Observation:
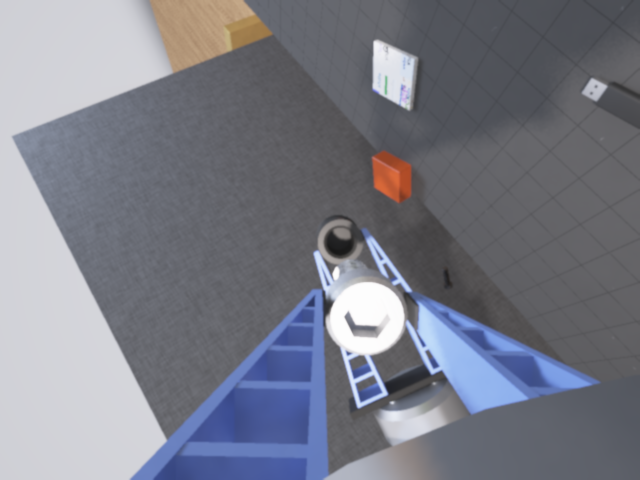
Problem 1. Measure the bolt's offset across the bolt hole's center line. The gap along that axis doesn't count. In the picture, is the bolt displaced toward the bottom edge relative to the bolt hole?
Yes
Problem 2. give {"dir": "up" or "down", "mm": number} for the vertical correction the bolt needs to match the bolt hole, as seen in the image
{"dir": "up", "mm": 11}
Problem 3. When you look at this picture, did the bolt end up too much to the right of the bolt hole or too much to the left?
right
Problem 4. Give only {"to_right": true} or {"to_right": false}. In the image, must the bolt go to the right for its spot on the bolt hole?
{"to_right": false}
